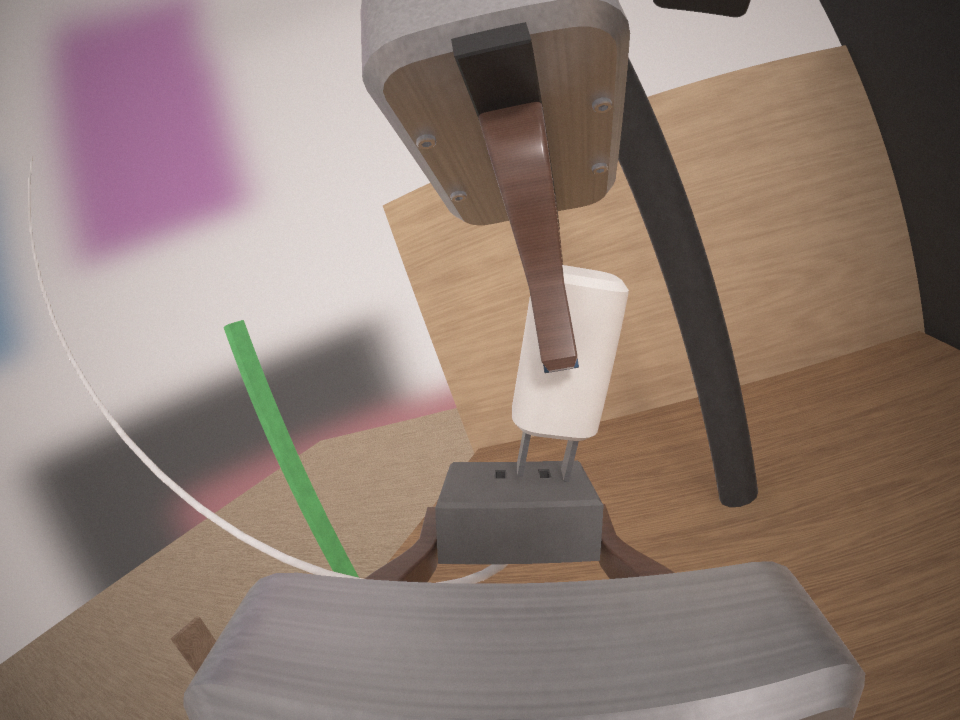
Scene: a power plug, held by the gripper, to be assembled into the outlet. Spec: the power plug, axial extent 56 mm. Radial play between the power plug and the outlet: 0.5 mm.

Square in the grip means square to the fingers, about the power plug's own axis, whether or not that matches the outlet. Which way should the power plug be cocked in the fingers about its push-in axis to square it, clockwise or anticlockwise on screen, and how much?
clockwise, 13.4°
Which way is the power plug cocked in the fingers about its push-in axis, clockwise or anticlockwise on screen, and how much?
anticlockwise, 13.4°
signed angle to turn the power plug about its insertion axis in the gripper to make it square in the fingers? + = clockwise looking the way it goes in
+13.4°
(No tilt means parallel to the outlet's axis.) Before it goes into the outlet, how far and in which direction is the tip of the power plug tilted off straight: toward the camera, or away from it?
13.7° away from the camera
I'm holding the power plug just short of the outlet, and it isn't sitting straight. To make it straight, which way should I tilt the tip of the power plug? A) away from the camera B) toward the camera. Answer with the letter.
B
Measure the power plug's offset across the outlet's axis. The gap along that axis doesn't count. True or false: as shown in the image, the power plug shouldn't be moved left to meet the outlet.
False
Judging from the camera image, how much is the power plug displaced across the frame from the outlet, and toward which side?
5.5 mm toward the right
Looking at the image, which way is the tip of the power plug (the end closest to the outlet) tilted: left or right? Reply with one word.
left
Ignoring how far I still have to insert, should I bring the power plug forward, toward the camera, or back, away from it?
I should bring it back.
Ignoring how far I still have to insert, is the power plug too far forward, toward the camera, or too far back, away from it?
It's too far forward.
